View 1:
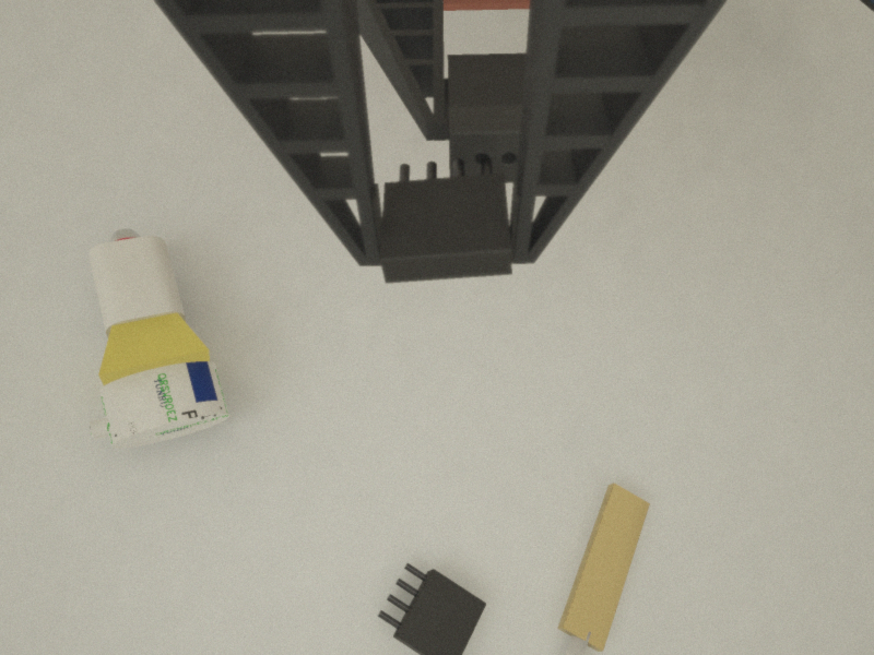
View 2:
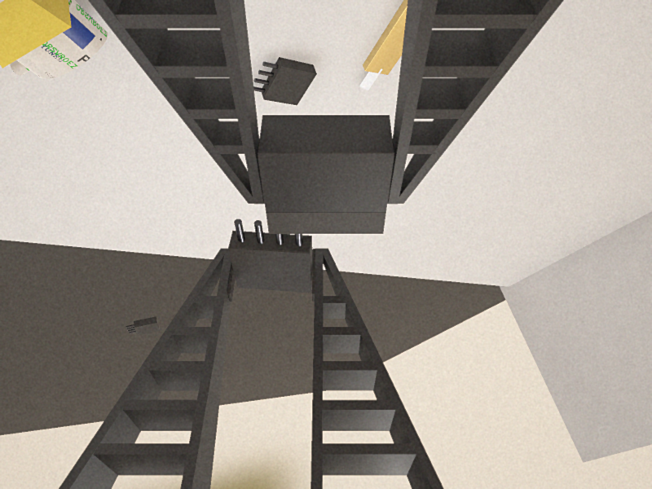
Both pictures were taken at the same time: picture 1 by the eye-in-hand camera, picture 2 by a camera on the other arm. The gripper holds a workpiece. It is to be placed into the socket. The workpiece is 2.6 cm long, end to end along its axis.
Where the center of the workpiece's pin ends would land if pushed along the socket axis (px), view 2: (267, 218)
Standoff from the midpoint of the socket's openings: 2.1 mm
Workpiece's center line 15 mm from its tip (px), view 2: (272, 259)
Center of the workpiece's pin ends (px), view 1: (445, 164)
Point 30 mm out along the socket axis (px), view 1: (536, 277)
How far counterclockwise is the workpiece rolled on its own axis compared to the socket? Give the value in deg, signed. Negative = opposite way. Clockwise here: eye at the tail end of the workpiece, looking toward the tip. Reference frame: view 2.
5
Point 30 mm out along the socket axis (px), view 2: (326, 283)
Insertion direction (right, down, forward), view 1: [0.00, -0.79, 0.61]
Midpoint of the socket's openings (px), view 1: (522, 158)
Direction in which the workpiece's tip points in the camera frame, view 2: [0.00, -0.62, -0.79]
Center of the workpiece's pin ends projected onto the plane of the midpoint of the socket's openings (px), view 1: (445, 157)
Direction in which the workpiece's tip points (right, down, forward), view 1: [0.00, -0.79, 0.61]
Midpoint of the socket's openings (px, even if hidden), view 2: (326, 215)
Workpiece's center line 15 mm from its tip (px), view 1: (446, 220)
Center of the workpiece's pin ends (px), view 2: (267, 223)
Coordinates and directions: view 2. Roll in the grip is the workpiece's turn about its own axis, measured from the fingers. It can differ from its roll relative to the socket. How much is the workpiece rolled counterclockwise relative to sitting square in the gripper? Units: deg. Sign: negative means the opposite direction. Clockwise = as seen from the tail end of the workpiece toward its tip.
5
